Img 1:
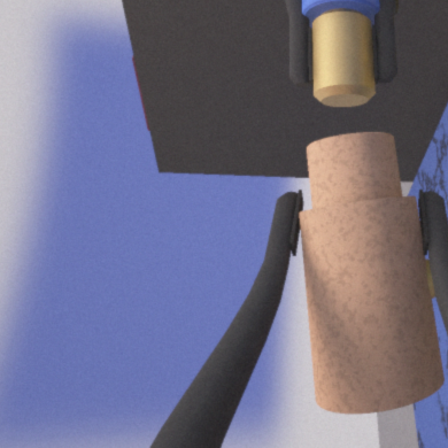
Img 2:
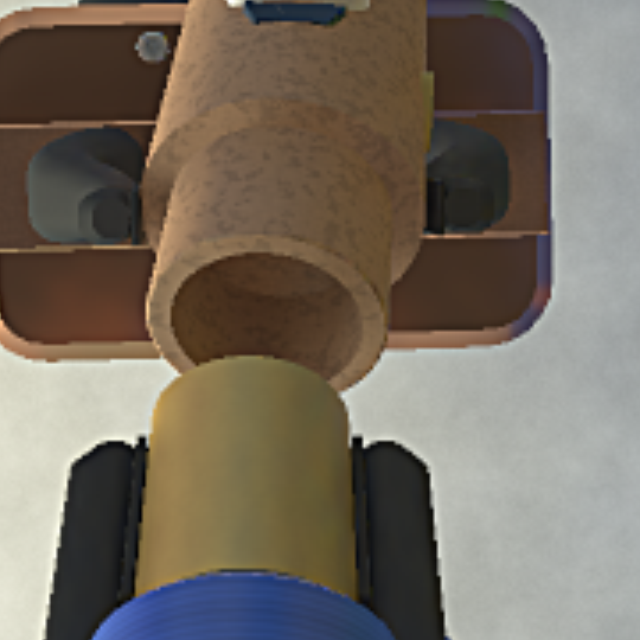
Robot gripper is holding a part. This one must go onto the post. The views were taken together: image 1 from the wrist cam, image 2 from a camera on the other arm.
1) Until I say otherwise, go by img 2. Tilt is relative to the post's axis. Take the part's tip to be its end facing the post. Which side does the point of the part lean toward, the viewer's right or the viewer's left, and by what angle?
The viewer's left, 5°
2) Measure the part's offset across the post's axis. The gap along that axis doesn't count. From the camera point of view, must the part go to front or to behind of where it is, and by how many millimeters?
To front, 1.7 mm
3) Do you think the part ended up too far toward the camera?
No
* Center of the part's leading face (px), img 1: (350, 142)
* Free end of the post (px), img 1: (344, 100)
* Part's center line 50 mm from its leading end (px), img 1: (378, 368)
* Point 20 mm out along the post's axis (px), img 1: (347, 179)
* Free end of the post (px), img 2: (251, 407)
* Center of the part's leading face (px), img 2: (266, 325)
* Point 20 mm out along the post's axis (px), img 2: (255, 244)
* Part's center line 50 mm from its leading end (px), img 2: (306, 23)
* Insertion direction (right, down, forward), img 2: [0.00, 0.62, -0.78]
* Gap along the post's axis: 11.2 mm
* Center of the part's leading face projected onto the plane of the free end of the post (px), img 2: (264, 422)
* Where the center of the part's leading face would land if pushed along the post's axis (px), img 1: (348, 98)
